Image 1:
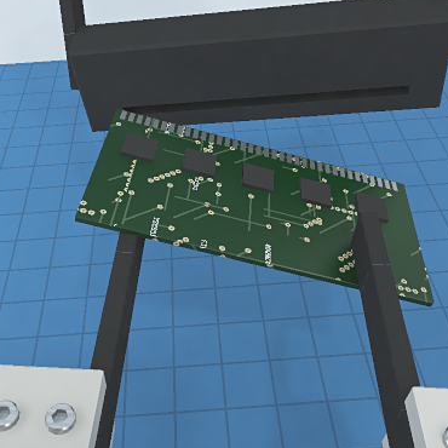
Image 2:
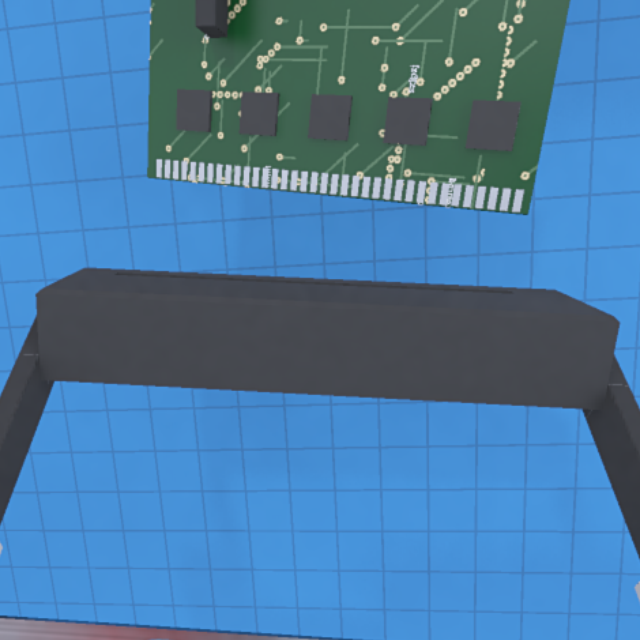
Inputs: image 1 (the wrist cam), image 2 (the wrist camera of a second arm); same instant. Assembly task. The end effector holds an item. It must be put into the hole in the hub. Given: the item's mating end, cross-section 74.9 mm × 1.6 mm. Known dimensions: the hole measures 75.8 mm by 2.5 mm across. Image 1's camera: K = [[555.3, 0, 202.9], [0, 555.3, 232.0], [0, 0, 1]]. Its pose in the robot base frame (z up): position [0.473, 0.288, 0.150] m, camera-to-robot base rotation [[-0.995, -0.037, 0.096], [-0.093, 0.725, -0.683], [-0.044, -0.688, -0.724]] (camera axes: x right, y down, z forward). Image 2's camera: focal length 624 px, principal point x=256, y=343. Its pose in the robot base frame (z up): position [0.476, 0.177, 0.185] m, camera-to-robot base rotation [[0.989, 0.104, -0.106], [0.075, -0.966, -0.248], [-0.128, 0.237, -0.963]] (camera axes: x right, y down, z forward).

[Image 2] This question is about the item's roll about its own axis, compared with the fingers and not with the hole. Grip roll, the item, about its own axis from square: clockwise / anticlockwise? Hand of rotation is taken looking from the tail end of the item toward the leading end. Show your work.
Across its leading end, its midline runs from x=155, y=178 to x=518, y=214
Square in the fingers, that would run from x=137, y=179 to x=514, y=211
So it's rolled about 13° clockwise
Final answer: Clockwise
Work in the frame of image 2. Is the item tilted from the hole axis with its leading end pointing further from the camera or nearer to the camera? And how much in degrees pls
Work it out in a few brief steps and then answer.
If it were straight, the item would be seen about 88° from end-on
It's seen about 87° from end-on
Its tail end leans 88 - 87 = 1° nearer to the camera, so its leading end points further from the camera
Final answer: Further, 1 degree
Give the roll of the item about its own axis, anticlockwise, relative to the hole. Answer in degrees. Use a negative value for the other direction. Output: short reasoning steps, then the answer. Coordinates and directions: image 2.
Across its leading end, its midline runs from x=155, y=178 to x=518, y=214
Matched to the hole, that would run from x=130, y=180 to x=506, y=208
So it's rolled about 21° clockwise
Final answer: -21
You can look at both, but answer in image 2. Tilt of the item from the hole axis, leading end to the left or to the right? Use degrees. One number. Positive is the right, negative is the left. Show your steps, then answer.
Leading end at x=316, y=194
30 mm back along its center line: x=333, y=20
If it were straight, that would be at x=328, y=20
The difference has a component of 5.7 px to the right
At about 5.69 px/mm, that's 5.7 / 5.69 = 1.0 mm
Its tail end leans asin(1.0 / 30) = 2° that way, so its leading end points to the left
Final answer: -2
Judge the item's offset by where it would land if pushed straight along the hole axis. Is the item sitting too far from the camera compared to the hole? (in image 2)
Yes
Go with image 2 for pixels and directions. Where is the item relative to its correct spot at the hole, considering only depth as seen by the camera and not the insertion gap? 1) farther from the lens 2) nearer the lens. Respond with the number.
1
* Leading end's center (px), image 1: x=263, y=149
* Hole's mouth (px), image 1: x=261, y=101
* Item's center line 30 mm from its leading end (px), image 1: x=260, y=231
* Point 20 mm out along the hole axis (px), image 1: x=262, y=145
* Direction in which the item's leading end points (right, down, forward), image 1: [0.10, -0.69, 0.72]
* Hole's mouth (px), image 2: x=312, y=282
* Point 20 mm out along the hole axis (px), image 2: x=319, y=174
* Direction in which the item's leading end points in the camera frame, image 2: [-0.07, 0.95, 0.29]
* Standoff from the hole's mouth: 16.4 mm
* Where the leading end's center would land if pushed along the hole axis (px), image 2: x=311, y=279
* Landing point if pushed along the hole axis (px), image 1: x=262, y=113
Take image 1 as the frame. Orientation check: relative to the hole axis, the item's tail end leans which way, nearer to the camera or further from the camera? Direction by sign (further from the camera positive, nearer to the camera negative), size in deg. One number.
-1
